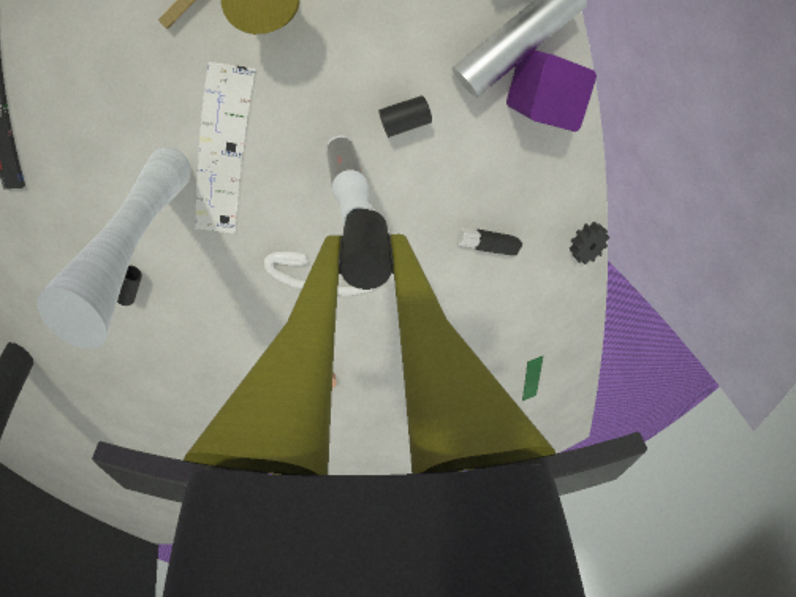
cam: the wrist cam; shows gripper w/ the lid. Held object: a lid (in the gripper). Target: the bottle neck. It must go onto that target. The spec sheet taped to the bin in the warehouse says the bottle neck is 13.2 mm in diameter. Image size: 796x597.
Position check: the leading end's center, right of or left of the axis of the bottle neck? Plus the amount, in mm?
right, 2.1 mm
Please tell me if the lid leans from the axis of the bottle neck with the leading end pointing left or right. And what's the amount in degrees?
right, 8°
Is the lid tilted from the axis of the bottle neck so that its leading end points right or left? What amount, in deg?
right, 8°
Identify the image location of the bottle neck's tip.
[358, 219]
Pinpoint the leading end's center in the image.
[365, 227]
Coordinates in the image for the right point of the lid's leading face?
[387, 223]
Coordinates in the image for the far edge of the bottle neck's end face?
[361, 231]
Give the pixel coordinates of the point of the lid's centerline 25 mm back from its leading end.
[366, 264]
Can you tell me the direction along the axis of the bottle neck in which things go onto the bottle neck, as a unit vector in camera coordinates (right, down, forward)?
[-0.16, -0.50, 0.85]
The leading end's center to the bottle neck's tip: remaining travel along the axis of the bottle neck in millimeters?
7.5 mm
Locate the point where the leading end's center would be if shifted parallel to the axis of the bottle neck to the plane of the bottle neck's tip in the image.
[363, 218]
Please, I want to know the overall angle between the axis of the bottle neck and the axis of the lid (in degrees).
8°
